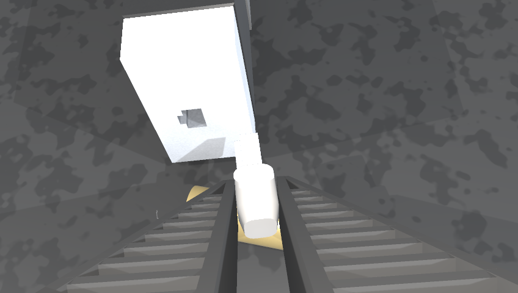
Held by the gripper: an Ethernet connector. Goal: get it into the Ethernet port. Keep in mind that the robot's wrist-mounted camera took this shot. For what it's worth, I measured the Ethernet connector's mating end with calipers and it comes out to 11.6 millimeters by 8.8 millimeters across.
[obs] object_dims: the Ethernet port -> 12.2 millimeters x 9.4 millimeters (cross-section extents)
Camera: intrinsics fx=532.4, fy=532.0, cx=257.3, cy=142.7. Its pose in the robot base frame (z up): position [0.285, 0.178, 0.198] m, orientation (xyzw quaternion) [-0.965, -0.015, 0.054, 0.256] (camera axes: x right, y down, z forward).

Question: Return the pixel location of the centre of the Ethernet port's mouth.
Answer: (194,118)

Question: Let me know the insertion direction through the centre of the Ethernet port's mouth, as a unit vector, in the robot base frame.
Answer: [-0.12, 0.99, 0.00]

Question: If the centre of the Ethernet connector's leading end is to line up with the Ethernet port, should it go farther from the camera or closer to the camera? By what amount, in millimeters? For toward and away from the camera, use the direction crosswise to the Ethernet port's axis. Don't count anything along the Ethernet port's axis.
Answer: Closer, 4.7 mm

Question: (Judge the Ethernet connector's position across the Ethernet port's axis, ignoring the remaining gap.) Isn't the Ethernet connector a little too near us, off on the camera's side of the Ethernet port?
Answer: No

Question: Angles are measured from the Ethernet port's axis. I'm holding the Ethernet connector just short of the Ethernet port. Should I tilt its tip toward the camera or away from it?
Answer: Toward the camera.

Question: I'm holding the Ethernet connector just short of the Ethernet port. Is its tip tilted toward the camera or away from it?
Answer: Away from the camera.

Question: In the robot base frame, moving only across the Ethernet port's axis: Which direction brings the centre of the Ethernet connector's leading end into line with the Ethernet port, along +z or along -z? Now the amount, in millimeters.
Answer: +z, 7.3 mm

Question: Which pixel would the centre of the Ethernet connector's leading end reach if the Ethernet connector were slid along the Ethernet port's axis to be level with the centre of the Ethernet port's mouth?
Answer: (247,123)

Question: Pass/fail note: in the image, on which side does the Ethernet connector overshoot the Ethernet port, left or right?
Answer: Right

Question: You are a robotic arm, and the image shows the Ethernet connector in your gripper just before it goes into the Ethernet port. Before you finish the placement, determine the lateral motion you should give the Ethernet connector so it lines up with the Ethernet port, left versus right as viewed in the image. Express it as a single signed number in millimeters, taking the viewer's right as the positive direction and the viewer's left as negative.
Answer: -19.7 mm

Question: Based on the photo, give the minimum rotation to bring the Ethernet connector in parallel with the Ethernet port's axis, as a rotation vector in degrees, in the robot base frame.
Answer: [7, 1, -4]

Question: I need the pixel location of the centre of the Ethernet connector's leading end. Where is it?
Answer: (249,143)

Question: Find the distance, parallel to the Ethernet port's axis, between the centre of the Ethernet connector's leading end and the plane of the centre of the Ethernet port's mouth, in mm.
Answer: 8.4 mm

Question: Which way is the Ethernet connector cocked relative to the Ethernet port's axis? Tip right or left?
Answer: Left

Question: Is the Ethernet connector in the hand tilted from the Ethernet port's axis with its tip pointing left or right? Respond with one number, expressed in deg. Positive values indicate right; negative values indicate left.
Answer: -3

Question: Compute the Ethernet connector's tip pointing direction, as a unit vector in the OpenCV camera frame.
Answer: [-0.12, -0.78, 0.61]

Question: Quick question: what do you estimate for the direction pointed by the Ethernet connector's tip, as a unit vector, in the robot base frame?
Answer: [-0.18, 0.97, -0.13]

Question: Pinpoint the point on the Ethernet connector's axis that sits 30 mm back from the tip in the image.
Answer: (258,213)
